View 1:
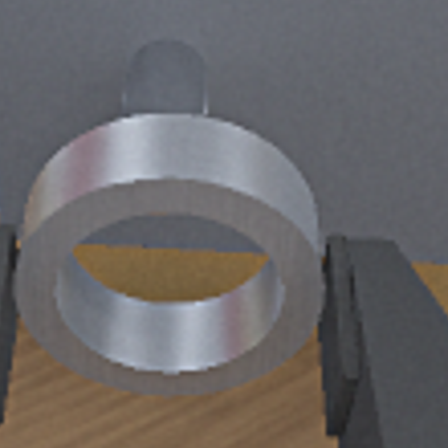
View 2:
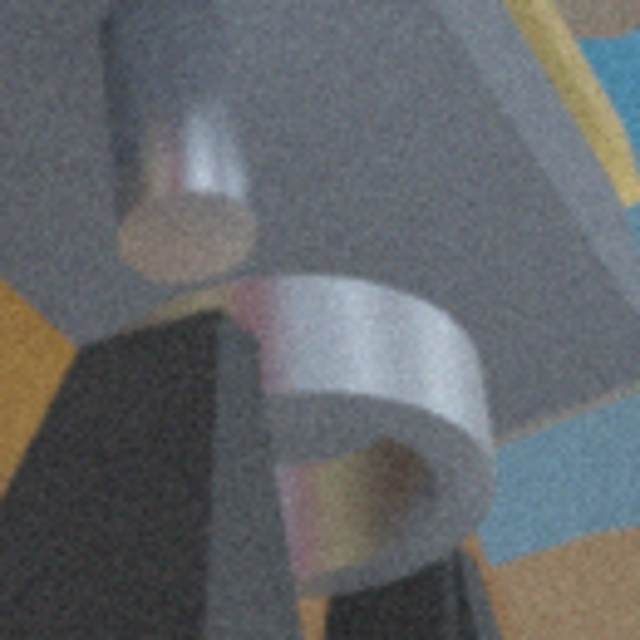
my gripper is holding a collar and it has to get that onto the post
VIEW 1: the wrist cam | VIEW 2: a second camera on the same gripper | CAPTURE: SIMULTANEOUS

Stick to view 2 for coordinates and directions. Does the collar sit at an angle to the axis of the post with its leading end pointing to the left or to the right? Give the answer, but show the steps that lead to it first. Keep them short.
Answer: Leading end at (280, 392)
10 mm back along its center line: (291, 518)
If it were straight, that would be at (298, 512)
The difference has a component of 7.7 px to the left
At about 15.04 px/mm, that's 7.7 / 15.04 = 0.5 mm
Its tail end leans asin(0.5 / 10) = 3° that way, so its leading end points to the right
Answer: right
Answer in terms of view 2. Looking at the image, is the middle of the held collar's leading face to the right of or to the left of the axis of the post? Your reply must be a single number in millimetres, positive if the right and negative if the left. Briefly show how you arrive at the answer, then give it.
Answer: Leading end at (280, 392), post at (187, 237)
Gap along the axis ≈ 15.2 mm
Pushed straight on, it lands at (256, 230)
Its miss has a component of 69.4 px to the right
Scale that way ≈ 13.5 px/mm
Offset = 69.4 / 13.5 = 5.1 mm
Answer: 5.1
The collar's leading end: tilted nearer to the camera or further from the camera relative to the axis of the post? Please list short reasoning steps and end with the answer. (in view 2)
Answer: If it were straight, the collar would be seen about 53° from end-on
It's seen about 57° from end-on
Its tail end leans 57 - 53 = 4° further from the camera, so its leading end points nearer to the camera
Answer: nearer
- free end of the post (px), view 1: (155, 177)
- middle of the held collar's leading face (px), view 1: (171, 230)
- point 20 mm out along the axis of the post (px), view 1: (141, 298)
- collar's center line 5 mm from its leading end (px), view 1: (169, 267)
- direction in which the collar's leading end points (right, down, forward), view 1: [0.03, -0.71, 0.71]
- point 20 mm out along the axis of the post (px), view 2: (213, 456)
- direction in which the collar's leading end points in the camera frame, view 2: [-0.07, -0.84, 0.54]
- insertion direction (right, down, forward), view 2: [-0.12, -0.79, 0.60]
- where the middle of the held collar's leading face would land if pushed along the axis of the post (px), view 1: (179, 144)
